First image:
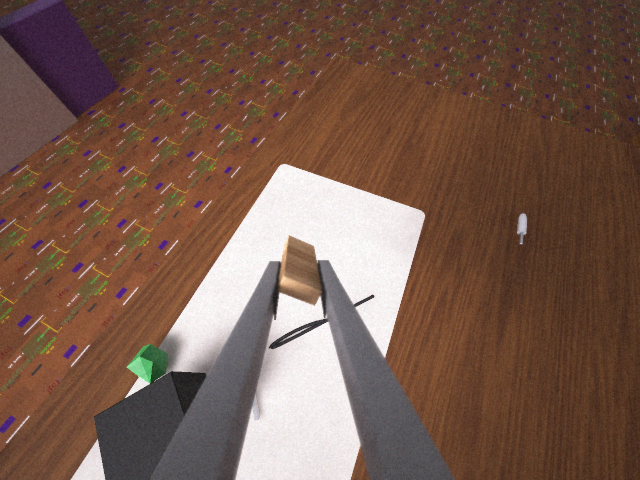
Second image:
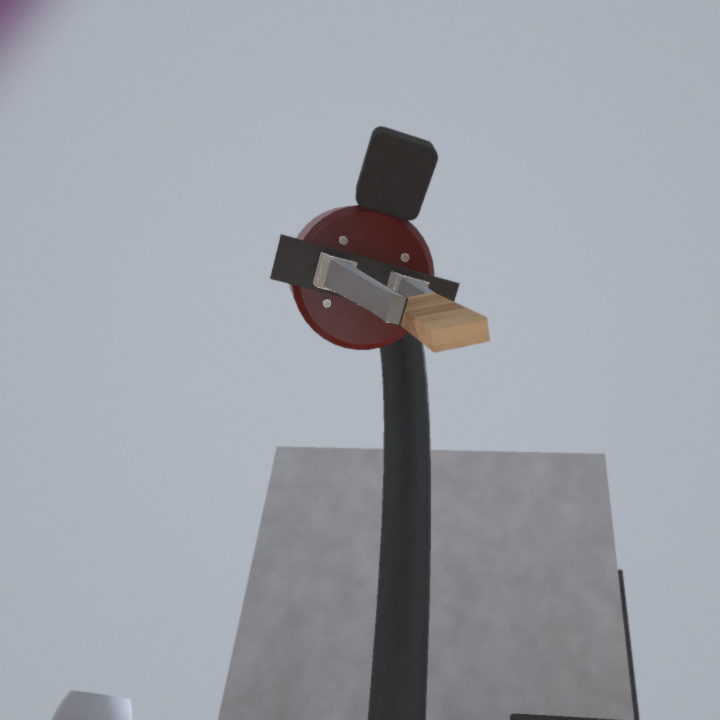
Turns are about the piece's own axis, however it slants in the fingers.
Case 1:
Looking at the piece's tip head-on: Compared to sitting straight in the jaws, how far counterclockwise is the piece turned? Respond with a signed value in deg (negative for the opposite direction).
+25
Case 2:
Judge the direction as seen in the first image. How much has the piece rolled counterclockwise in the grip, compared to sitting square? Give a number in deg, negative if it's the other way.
-25
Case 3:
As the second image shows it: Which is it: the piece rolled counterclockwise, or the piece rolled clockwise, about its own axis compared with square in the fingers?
Counterclockwise
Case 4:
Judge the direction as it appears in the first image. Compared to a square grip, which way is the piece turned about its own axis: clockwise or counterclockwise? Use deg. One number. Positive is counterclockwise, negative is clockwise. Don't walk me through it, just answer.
-25
